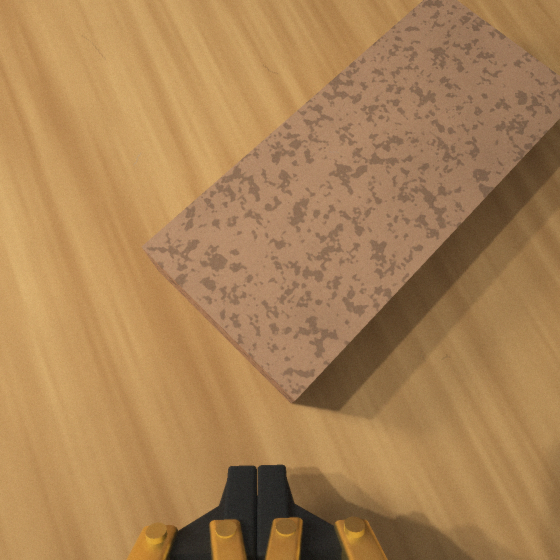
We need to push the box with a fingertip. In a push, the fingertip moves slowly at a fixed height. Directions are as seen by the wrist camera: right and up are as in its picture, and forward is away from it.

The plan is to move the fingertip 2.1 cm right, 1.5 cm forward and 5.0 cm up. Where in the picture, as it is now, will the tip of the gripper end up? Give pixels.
(328, 297)

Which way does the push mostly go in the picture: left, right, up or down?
up

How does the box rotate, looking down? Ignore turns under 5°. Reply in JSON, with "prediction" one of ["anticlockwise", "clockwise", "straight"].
{"prediction": "straight"}
